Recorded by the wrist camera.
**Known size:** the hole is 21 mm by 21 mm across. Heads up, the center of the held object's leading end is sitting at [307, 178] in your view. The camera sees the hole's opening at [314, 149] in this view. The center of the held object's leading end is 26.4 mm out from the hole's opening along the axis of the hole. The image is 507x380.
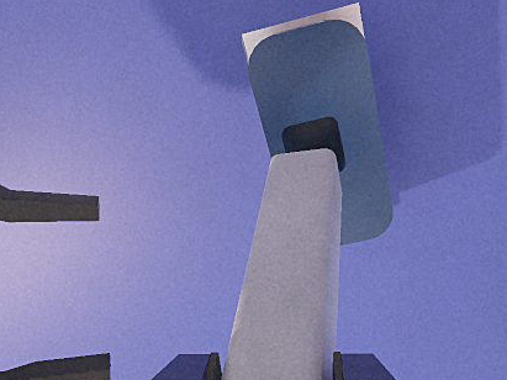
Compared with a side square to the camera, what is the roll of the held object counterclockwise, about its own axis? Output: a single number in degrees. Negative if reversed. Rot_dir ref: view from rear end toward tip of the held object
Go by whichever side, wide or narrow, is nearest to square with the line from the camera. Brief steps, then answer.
Across its tip, its midline runs from [275, 182] to [339, 175]
Square to the camera, that would run from [275, 174] to [339, 182]
So it's rolled about 17° counterclockwise
=> +17
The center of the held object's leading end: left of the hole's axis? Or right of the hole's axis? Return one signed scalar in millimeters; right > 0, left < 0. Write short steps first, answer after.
Tip at [307, 178], hole at [314, 149]
Gap along the axis ≈ 26.4 mm
Pushed straight in, it lands at [307, 156]
Its miss has a component of 6.9 px left
Scale that way ≈ 2.7 px/mm
Offset = 6.9 / 2.7 = 2.6 mm
=> -2.6
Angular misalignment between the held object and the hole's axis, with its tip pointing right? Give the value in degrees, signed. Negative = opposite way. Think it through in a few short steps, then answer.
Tip at [307, 178]
50 mm back along its center line: [291, 302]
If it were straight, that would be at [306, 248]
The difference has a component of 15.6 px left
At about 4.26 px/mm, that's 15.6 / 4.26 = 3.7 mm
Its rear end leans asin(3.7 / 50) = 4° that way, so its tip points right
=> +4
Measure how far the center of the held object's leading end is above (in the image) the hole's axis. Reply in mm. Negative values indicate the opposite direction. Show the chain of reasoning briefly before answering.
Tip at [307, 178], hole at [314, 149]
Gap along the axis ≈ 26.4 mm
Pushed straight in, it lands at [307, 156]
Its miss has a component of 6.7 px down in the image
Scale that way ≈ 2.68 px/mm
Offset = 6.7 / 2.68 = 2.5 mm
=> -2.5
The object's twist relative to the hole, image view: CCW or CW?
CW
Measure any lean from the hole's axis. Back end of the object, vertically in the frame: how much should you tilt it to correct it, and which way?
19°, up
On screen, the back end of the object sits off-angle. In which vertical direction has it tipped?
Down
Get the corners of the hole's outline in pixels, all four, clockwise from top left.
[279, 128], [336, 114], [347, 170], [293, 182]
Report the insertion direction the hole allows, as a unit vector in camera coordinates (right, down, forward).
[0.01, -0.47, 0.88]
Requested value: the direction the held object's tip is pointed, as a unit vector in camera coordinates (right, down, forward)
[0.08, -0.72, 0.68]
